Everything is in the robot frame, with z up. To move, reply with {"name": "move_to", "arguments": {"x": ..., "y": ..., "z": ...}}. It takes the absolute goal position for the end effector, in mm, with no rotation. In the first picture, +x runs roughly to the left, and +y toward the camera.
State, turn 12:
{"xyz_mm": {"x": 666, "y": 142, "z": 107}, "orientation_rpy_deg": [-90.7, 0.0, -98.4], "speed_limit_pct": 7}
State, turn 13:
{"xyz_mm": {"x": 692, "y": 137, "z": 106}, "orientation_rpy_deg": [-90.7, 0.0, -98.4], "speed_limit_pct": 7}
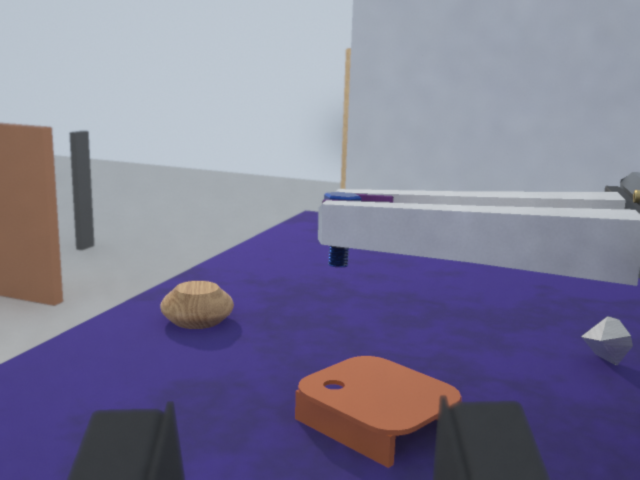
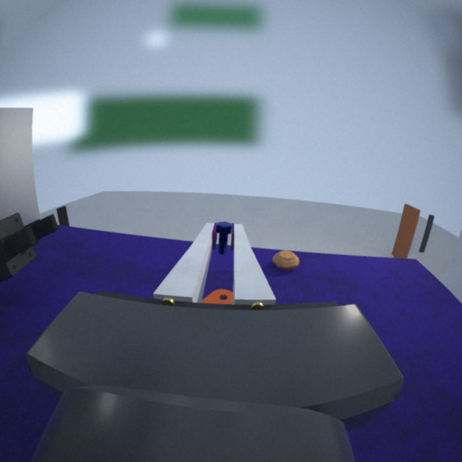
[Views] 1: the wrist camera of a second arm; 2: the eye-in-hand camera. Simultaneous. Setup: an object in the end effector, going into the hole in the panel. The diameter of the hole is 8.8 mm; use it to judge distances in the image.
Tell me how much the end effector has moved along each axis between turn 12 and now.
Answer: {"x": 26, "y": -5, "z": -1}
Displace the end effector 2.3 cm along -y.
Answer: {"name": "move_to", "arguments": {"x": 692, "y": 114, "z": 106}}
